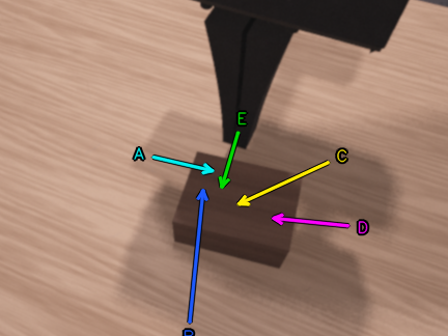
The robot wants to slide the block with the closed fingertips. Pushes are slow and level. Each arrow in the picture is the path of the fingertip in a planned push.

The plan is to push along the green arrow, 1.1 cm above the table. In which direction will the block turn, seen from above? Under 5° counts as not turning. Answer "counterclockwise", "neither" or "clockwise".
counterclockwise
